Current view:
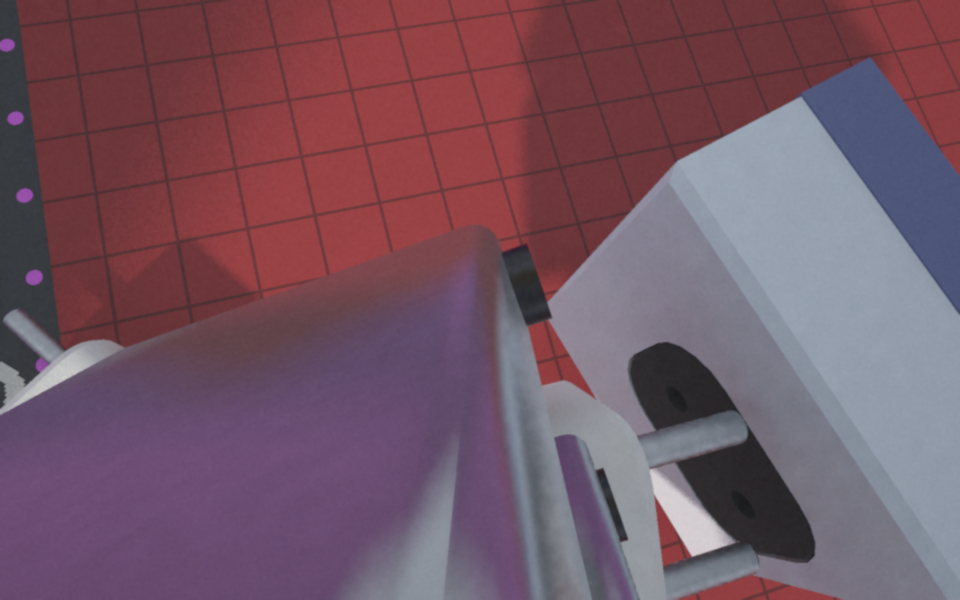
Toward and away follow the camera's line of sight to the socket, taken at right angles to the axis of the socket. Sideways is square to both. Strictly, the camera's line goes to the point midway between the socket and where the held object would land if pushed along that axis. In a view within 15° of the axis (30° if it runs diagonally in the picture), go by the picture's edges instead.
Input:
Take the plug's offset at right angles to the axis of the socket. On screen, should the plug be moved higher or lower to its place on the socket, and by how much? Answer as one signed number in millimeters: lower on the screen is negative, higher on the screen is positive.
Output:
+7.3 mm

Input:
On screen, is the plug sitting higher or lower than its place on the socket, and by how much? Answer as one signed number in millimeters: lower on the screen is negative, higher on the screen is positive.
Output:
-7.3 mm

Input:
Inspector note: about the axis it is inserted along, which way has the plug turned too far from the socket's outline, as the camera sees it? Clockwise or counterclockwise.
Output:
clockwise

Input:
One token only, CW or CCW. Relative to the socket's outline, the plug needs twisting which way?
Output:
CCW

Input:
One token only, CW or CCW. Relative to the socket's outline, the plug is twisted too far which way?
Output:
CW

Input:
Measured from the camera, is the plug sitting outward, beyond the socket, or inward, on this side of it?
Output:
Inward

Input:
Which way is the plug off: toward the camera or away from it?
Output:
Toward the camera, 13.8 mm.

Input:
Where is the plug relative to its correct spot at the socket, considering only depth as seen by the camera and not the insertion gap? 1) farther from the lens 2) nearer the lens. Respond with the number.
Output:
2

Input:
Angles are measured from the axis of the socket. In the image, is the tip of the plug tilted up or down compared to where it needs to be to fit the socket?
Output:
down
